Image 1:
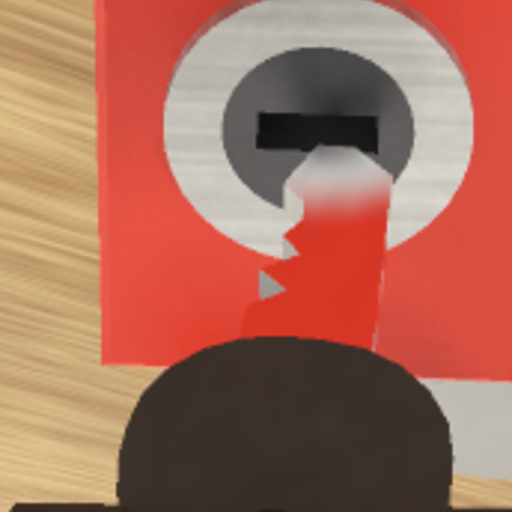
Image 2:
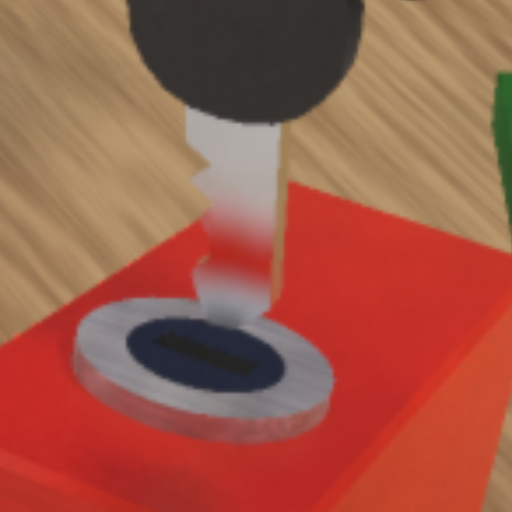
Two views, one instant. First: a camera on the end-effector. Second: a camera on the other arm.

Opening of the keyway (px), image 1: (318, 132)
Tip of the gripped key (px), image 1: (336, 160)
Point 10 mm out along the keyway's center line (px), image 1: (316, 202)
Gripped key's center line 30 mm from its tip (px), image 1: (286, 471)
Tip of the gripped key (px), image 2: (228, 320)
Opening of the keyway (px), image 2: (205, 354)
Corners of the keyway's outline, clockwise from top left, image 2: (152, 343), (167, 331), (259, 365), (245, 377)
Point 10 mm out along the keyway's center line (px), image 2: (226, 253)
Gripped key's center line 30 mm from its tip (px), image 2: (243, 9)
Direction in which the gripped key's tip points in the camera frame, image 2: [-0.05, 0.92, 0.38]
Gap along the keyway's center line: 0.4 cm
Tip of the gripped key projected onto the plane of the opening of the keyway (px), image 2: (220, 359)
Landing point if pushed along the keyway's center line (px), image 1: (337, 133)

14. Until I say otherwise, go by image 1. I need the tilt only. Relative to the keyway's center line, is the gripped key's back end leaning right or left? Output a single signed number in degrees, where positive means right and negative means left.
-5

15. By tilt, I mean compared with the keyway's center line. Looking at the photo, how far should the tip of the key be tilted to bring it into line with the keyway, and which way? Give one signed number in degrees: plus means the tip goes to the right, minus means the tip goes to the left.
-5°

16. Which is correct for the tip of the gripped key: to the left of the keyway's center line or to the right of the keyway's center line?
Right

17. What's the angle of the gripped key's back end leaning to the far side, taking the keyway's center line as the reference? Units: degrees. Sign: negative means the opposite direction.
9

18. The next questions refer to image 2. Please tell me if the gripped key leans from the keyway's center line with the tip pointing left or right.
Right

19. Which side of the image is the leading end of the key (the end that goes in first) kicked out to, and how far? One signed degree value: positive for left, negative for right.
-8°
